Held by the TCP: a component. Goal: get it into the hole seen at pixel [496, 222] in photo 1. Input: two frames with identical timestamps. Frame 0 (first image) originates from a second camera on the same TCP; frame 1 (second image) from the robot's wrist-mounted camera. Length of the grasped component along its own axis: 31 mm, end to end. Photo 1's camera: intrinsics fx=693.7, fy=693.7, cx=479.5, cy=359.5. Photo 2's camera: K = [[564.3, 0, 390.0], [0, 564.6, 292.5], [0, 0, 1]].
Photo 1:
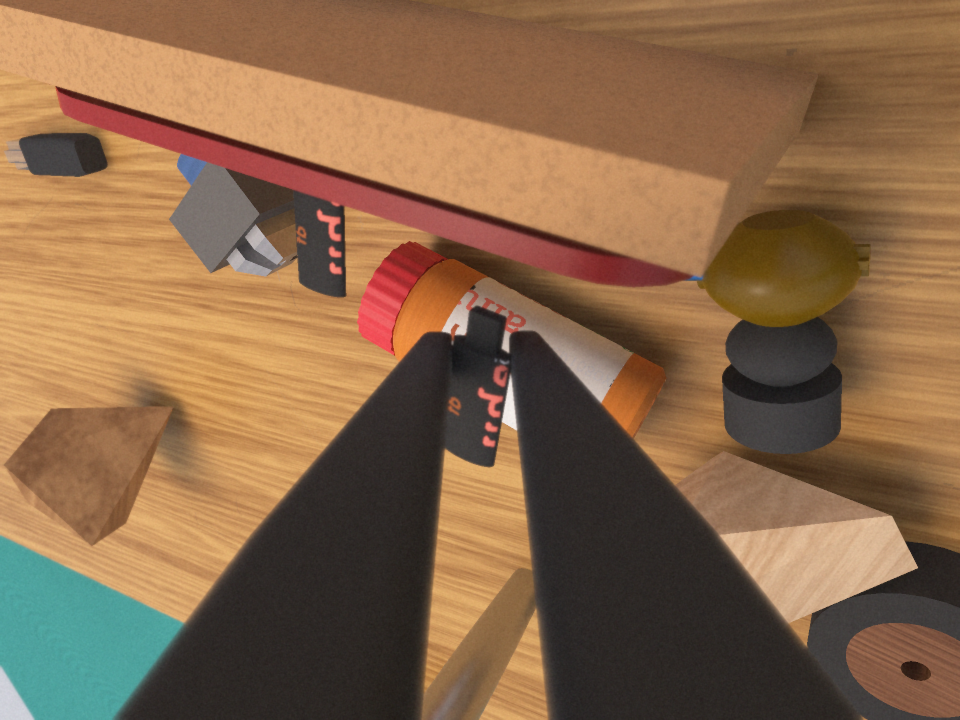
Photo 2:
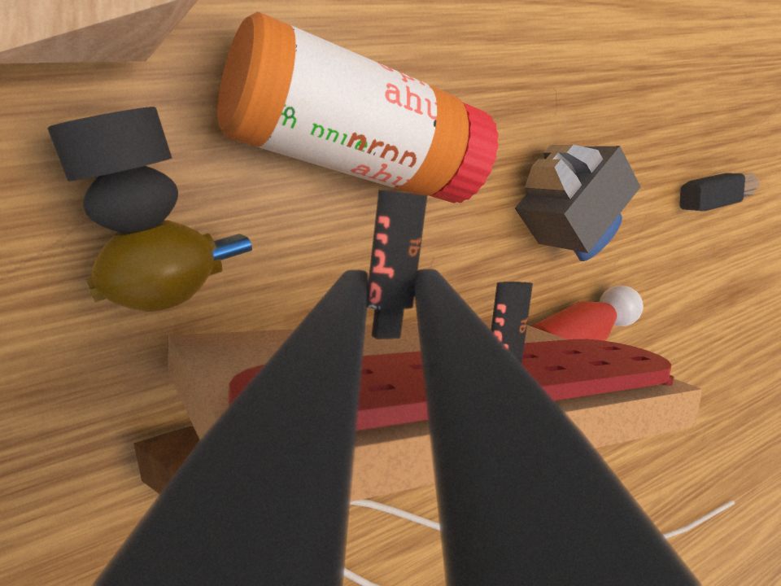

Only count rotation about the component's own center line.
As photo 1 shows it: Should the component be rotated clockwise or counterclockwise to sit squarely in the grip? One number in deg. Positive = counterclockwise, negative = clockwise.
30
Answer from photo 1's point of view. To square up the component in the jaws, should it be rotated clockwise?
No
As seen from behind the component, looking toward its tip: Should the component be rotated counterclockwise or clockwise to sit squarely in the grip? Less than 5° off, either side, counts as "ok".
Clockwise
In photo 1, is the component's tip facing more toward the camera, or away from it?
Toward
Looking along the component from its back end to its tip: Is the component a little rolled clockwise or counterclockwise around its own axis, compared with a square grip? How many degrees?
30° counterclockwise
